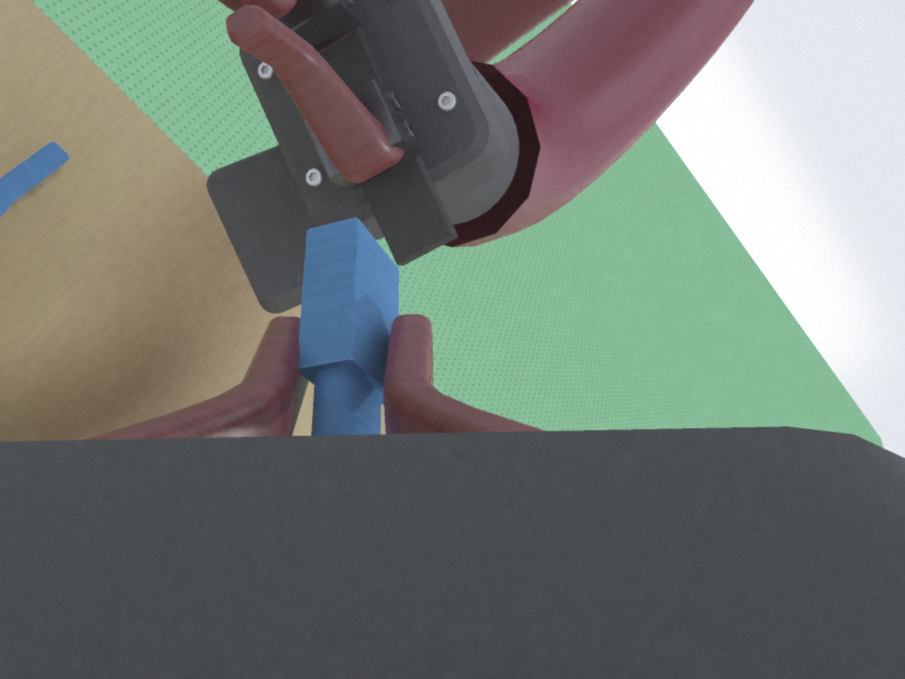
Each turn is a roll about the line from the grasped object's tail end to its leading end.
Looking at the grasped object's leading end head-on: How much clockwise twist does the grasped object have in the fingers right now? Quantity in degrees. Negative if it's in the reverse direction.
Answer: 20
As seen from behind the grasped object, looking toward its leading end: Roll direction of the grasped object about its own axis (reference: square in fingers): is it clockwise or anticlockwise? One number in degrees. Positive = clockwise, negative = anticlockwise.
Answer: -20
